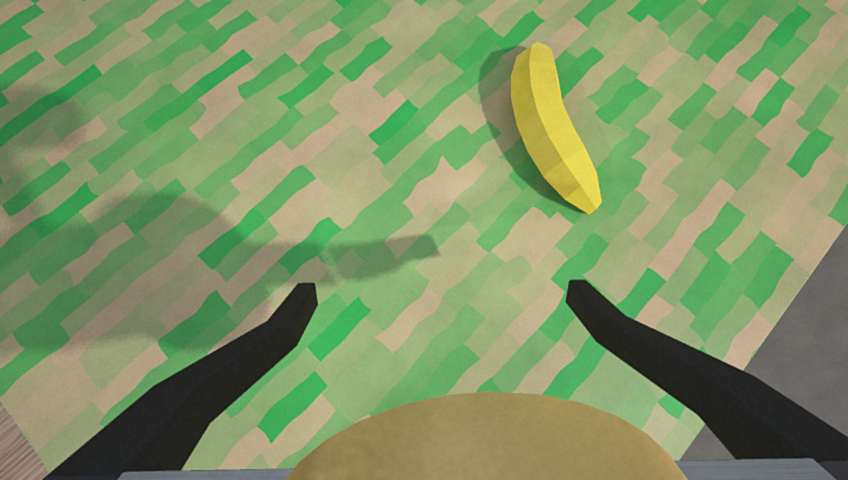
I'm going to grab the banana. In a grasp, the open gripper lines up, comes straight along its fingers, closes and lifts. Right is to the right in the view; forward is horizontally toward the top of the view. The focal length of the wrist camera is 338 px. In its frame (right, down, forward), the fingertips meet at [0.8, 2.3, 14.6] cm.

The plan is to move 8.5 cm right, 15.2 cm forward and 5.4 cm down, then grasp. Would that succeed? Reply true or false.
true
